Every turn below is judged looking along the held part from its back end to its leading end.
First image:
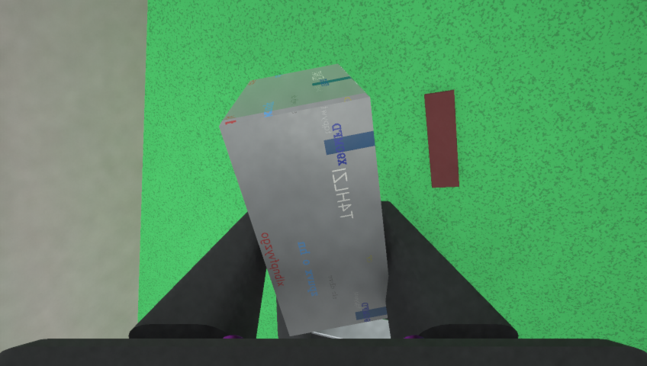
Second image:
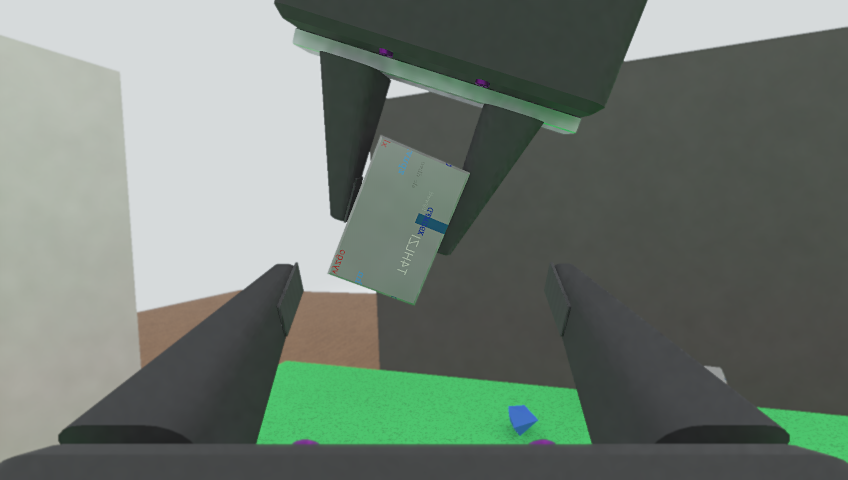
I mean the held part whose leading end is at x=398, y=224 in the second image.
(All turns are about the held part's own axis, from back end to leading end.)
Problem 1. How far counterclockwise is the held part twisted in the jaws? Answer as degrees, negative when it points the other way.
4.7
